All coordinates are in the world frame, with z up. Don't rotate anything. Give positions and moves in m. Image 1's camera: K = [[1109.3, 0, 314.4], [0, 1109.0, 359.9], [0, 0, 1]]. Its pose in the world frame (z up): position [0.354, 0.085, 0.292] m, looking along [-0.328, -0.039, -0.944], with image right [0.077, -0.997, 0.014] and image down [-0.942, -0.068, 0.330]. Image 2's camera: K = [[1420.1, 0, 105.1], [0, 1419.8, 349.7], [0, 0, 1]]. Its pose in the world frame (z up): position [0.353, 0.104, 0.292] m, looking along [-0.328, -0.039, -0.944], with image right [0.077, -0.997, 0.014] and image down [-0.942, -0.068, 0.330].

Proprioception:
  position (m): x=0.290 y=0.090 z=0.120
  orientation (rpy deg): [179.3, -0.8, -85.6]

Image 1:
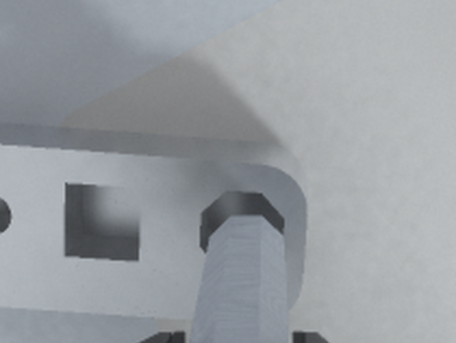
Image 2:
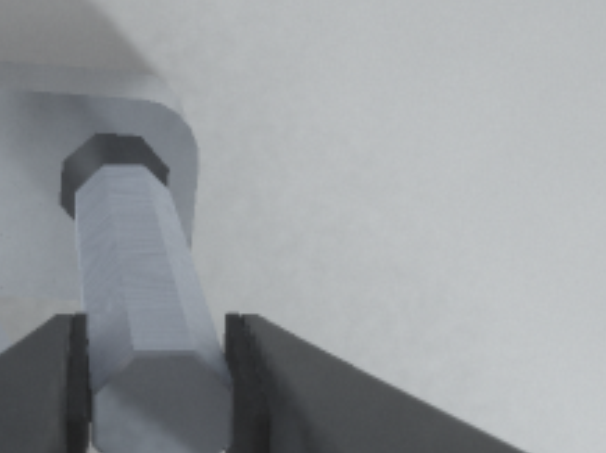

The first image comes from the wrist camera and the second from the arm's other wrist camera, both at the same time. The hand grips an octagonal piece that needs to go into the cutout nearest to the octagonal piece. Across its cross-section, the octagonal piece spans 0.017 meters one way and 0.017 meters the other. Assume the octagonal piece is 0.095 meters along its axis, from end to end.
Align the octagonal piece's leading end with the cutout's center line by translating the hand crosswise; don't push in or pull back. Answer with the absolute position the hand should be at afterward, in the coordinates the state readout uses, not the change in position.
x=0.293 y=0.092 z=0.120

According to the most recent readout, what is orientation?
[179.3, -0.8, -85.6]
